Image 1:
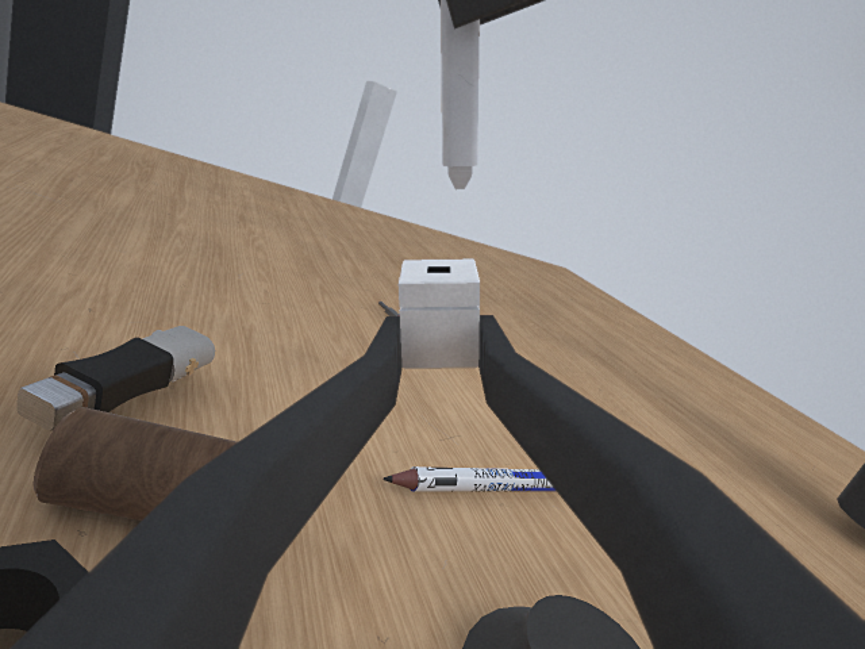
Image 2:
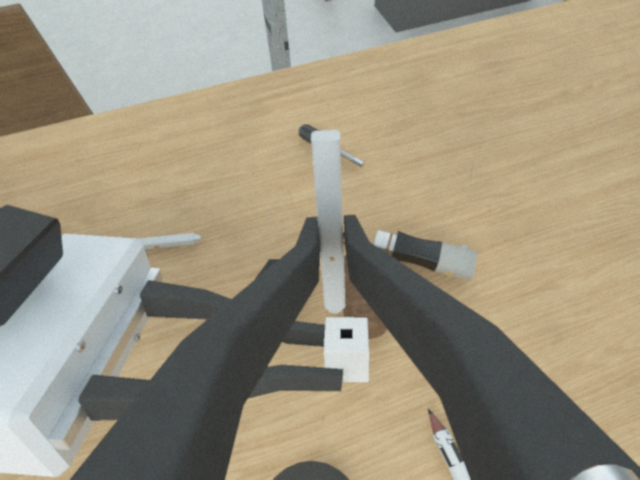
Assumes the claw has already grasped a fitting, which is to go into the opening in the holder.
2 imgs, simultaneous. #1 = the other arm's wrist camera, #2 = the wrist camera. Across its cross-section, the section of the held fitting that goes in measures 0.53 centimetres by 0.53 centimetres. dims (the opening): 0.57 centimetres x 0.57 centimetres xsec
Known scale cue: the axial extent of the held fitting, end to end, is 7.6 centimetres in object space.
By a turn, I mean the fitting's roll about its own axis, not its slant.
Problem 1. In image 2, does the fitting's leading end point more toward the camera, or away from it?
away

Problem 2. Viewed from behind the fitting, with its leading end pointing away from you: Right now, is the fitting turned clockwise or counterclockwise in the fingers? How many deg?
clockwise, 2 deg
